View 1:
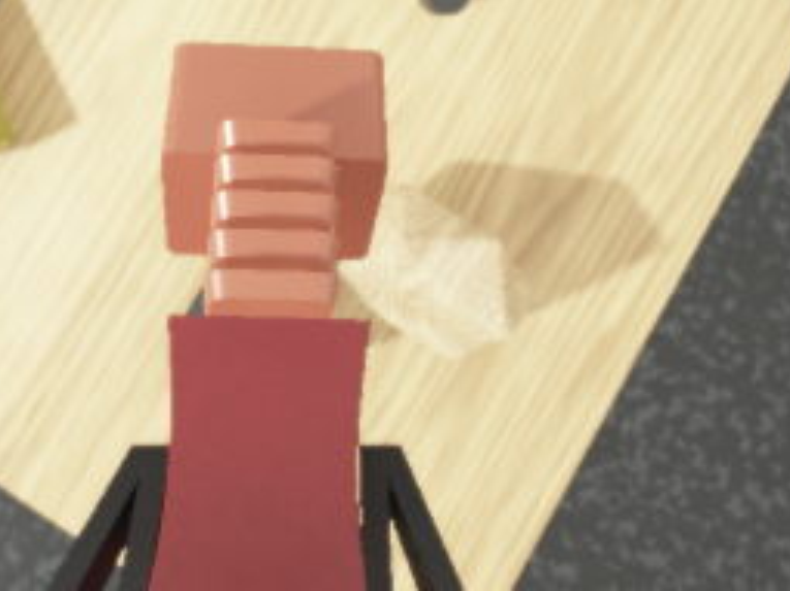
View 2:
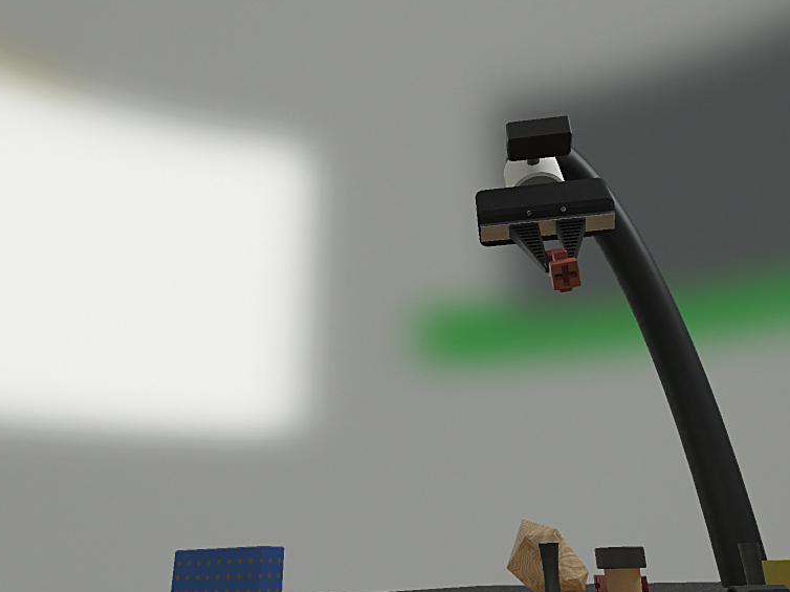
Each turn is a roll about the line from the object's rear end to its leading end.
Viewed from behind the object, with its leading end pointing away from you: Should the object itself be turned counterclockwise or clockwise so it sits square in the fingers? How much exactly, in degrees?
counterclockwise, 5°
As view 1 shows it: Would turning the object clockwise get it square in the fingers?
no
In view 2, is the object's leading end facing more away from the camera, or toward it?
toward
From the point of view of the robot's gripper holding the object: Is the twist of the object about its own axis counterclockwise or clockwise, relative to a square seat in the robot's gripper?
clockwise
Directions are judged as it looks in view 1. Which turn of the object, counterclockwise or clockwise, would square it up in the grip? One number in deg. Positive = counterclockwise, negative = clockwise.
5
